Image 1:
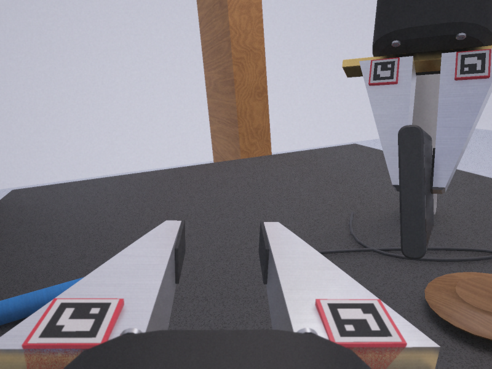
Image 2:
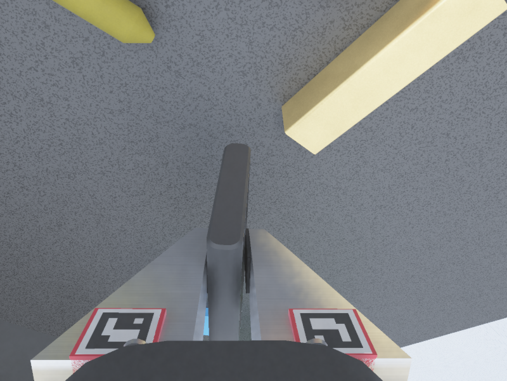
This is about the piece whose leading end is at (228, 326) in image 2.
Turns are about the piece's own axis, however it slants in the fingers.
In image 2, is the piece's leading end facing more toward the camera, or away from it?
Away

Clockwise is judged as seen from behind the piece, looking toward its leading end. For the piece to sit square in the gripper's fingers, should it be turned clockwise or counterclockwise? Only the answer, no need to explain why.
Counterclockwise
